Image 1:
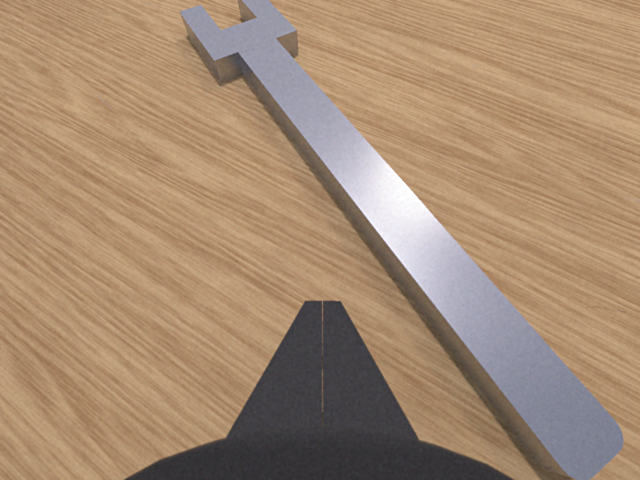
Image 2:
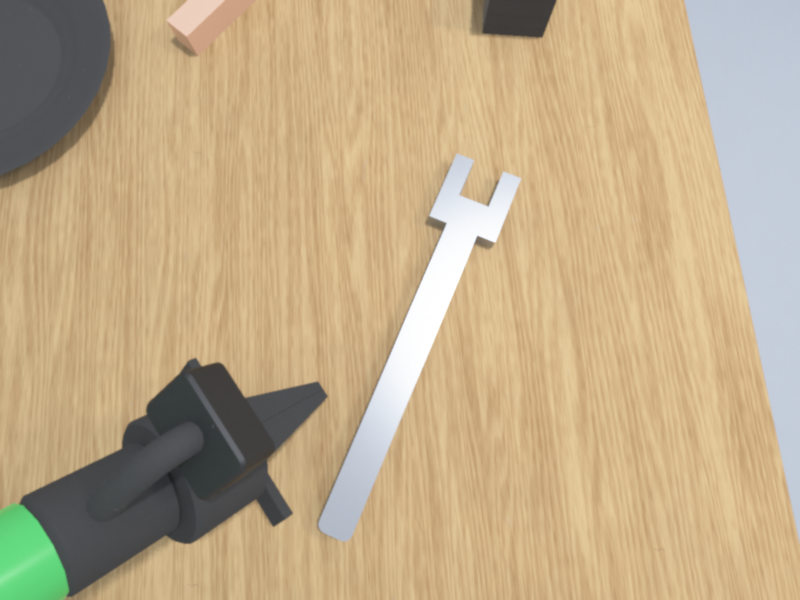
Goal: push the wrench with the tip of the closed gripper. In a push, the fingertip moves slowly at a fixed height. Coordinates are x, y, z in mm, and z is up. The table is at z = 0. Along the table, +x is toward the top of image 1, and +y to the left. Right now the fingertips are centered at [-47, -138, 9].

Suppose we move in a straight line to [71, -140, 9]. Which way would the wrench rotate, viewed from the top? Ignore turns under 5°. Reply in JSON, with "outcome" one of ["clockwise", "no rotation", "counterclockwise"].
{"outcome": "no rotation"}
